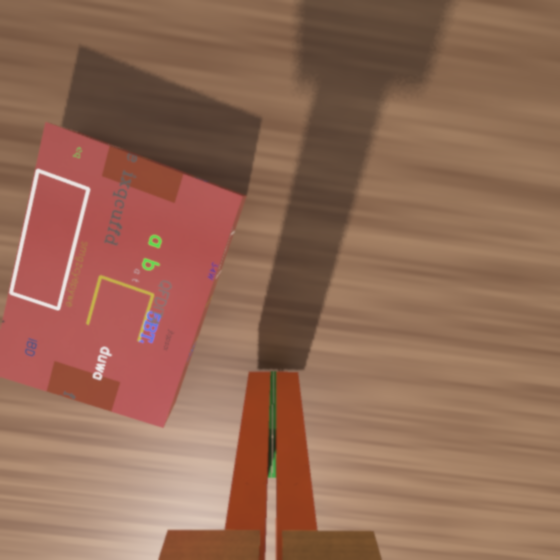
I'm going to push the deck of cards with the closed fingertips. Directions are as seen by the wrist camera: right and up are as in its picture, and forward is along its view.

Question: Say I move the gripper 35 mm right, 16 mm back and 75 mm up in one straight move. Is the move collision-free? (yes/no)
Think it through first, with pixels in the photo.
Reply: Path of the gripper's tip: [273, 391] to [369, 200]
Height above the table: 10 mm to 9 mm
Nothing is in the way.
Answer: yes
